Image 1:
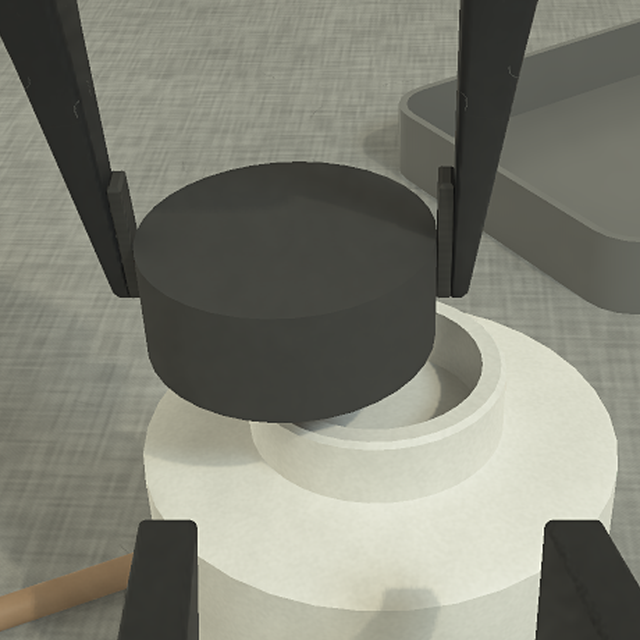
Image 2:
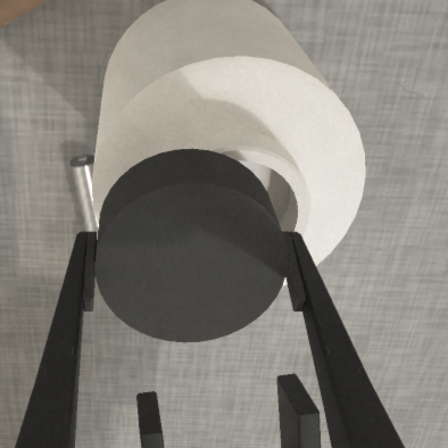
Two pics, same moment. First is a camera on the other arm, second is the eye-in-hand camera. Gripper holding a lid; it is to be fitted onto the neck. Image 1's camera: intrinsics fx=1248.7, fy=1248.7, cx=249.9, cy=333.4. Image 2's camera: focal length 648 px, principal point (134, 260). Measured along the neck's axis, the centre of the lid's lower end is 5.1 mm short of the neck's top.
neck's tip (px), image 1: (374, 361)
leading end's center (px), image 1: (290, 332)
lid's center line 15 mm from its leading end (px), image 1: (284, 246)
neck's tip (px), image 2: (234, 219)
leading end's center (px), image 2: (185, 229)
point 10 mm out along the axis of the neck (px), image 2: (239, 240)
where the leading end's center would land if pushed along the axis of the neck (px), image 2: (184, 218)
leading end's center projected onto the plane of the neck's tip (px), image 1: (292, 360)
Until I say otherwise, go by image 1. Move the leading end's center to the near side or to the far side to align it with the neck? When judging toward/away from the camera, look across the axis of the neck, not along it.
near side
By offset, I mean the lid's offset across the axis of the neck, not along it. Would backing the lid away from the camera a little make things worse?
Yes
